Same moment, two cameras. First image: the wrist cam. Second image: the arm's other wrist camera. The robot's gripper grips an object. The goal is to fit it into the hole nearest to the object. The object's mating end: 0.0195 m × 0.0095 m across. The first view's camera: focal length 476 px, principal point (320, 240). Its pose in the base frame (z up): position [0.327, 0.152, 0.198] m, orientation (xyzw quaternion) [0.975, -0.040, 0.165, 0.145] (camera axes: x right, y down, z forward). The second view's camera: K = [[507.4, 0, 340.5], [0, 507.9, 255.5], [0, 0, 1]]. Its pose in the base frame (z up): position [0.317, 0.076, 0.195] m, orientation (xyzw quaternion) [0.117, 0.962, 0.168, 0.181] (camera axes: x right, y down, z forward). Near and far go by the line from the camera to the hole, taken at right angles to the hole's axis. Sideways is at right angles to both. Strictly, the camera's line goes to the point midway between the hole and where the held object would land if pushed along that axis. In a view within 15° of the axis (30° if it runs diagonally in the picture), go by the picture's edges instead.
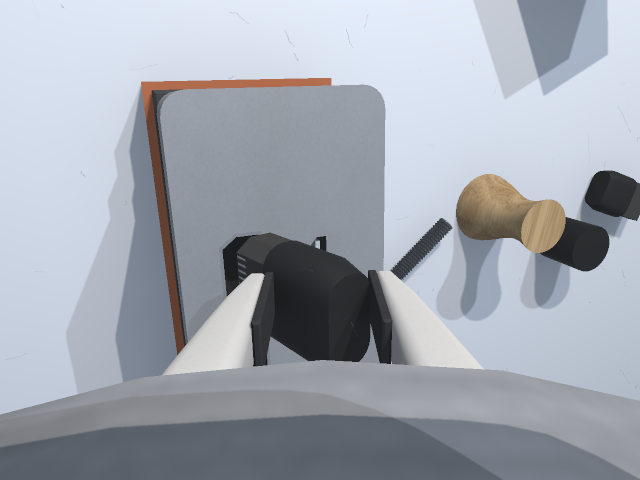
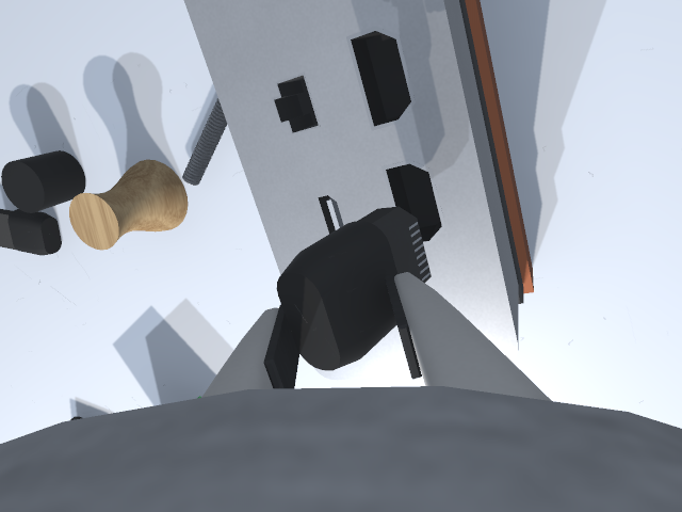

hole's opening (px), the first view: (242, 271)
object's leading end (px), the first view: (255, 274)
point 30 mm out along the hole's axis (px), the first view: (268, 316)
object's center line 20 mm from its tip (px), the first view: (305, 299)
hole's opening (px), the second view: (415, 203)
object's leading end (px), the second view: (406, 248)
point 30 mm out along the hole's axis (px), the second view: (388, 246)
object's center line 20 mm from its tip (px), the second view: (353, 288)
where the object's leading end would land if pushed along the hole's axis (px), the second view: (420, 223)
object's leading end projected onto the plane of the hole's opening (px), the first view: (242, 253)
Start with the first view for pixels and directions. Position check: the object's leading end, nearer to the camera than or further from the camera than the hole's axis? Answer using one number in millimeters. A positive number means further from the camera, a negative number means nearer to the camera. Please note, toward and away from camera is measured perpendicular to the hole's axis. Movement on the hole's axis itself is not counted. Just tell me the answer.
-4.7
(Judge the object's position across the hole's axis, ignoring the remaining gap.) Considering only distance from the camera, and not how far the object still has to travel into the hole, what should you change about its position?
Move it farther from the camera
